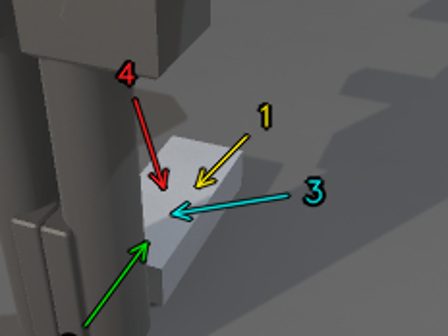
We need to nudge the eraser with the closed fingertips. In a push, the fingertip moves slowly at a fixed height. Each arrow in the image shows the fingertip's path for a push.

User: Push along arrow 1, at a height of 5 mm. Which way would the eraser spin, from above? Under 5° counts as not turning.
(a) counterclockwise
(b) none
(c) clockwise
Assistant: b
